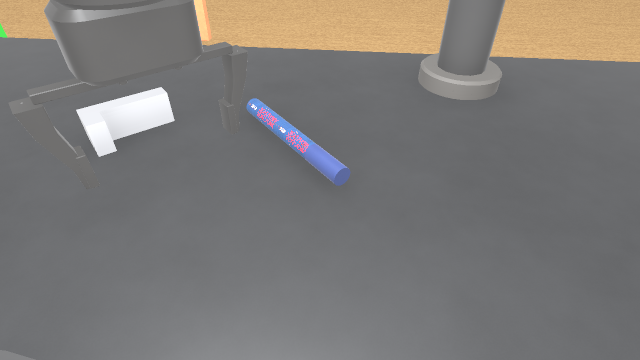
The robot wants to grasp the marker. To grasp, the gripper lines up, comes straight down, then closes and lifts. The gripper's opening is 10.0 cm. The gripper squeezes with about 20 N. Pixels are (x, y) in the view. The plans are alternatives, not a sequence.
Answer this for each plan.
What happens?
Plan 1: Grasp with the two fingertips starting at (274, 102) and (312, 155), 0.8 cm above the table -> A finger hits the marker on the way in.
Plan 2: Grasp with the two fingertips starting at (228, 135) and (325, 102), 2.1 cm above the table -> The fingers miss it, and close on air.
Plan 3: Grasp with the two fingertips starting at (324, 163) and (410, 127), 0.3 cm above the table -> A finger hits the marker on the way in.
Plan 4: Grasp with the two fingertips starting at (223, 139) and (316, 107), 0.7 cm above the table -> It's held firmly, and lifts cleanly.
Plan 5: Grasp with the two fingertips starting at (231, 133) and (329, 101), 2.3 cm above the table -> The fingers miss it, and close on air.
